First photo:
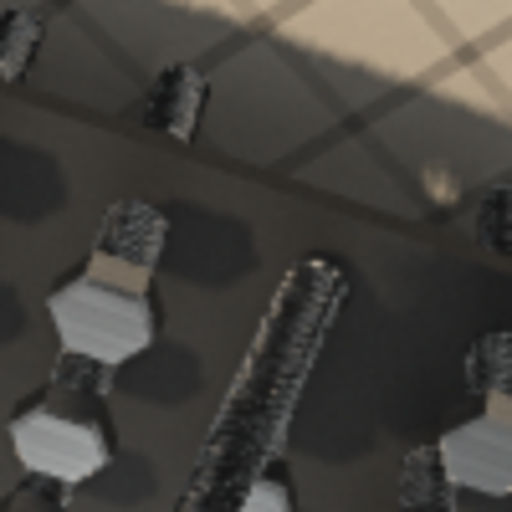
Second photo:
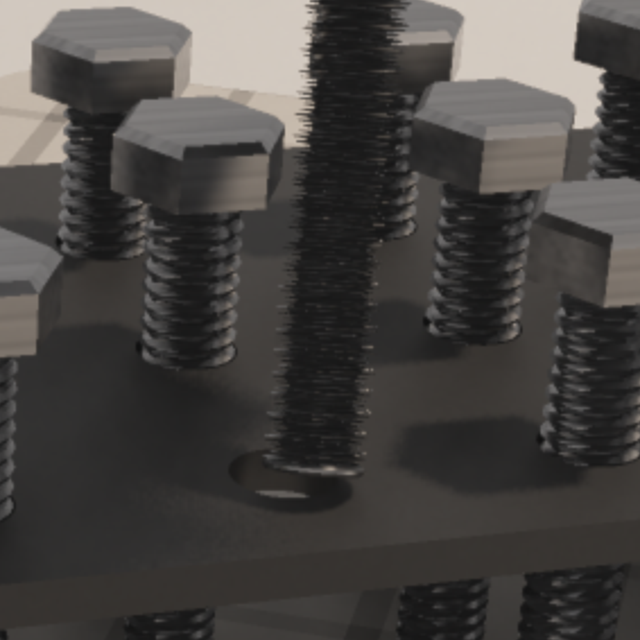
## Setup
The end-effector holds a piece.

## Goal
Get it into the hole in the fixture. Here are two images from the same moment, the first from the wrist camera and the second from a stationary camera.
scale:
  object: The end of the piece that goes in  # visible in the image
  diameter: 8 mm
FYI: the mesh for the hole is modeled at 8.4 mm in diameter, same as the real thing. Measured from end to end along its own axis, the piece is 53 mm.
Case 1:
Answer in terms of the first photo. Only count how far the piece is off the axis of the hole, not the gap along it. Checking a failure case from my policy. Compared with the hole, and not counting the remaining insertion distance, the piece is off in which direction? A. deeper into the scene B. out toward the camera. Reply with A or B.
B
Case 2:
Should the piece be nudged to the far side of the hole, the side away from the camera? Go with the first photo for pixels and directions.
Yes
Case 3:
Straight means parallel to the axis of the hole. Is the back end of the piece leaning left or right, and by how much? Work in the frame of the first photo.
Left, 12°
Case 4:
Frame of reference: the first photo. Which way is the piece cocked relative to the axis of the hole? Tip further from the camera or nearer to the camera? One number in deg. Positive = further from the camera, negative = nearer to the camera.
-18
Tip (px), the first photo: (319, 276)
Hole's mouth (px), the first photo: (320, 290)
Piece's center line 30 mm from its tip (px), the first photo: (225, 472)
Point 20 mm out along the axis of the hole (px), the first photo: (299, 395)
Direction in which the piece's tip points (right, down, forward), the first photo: [0.42, -0.78, 0.46]
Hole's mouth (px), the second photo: (283, 472)
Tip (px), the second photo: (313, 472)
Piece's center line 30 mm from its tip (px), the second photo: (351, 69)
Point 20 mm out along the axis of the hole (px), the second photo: (303, 226)
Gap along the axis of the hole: 1.5 mm
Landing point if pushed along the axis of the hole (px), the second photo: (311, 490)
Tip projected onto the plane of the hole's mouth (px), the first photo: (320, 269)
